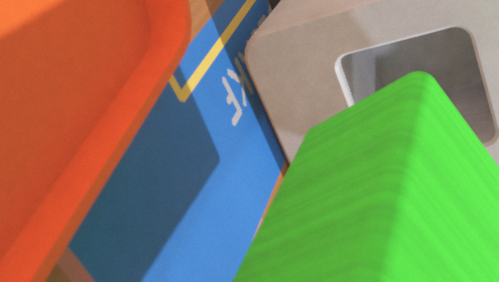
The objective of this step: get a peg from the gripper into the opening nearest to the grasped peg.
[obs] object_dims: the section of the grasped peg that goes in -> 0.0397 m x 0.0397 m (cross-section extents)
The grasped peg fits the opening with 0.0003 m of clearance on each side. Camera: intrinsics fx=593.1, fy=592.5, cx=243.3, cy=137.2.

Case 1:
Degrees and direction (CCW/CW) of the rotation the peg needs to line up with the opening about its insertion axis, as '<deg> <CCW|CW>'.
17.8 CW
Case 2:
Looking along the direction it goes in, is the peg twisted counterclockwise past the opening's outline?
Yes.
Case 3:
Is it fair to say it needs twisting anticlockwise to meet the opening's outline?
No
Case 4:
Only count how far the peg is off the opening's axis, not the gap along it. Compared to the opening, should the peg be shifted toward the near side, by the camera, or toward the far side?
Toward the far side, 1.1 mm.
